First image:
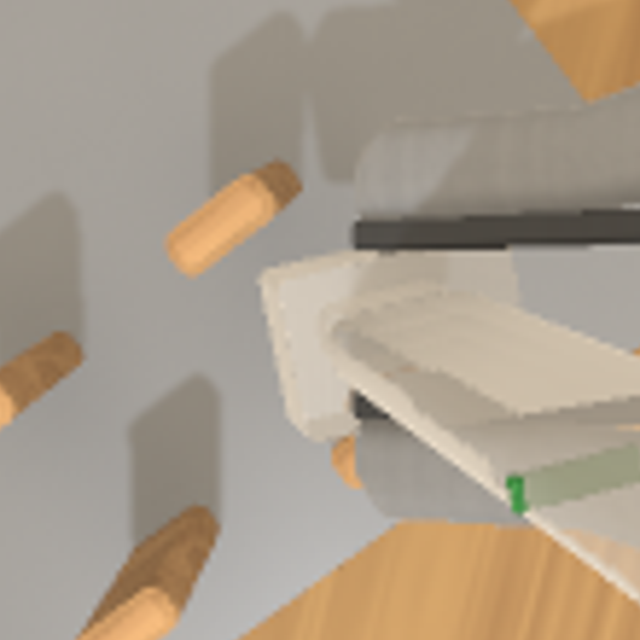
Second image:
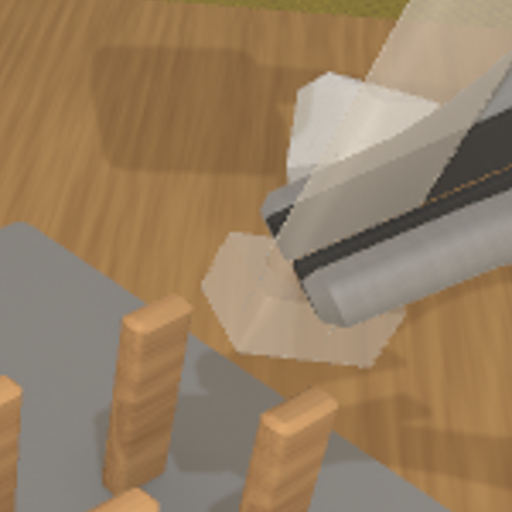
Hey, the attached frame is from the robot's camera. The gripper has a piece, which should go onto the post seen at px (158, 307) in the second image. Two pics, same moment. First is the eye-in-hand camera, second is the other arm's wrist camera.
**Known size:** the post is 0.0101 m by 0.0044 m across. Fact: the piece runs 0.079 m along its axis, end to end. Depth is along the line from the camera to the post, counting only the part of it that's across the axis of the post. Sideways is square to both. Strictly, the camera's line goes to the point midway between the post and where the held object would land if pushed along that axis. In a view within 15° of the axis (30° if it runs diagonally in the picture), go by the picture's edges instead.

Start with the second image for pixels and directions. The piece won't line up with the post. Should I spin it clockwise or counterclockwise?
Spin it 26° counterclockwise.
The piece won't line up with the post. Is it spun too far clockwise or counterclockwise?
It's spun 26° too far clockwise.
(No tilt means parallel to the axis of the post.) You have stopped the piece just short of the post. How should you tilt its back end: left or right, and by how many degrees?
Left, 15°
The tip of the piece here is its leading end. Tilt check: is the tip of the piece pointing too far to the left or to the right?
left
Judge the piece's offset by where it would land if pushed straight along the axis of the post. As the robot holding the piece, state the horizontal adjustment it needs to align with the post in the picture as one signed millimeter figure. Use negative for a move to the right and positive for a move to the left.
+15.3 mm
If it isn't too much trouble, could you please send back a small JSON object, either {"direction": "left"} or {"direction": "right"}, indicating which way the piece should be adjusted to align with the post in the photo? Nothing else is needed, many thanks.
{"direction": "left"}
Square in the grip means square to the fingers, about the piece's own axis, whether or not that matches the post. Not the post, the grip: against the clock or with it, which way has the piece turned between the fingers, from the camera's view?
against
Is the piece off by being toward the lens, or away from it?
Toward the lens, 3.6 mm.
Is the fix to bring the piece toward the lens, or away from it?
Away from the lens, 3.6 mm.
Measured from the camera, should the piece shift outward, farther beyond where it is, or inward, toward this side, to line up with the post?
Outward
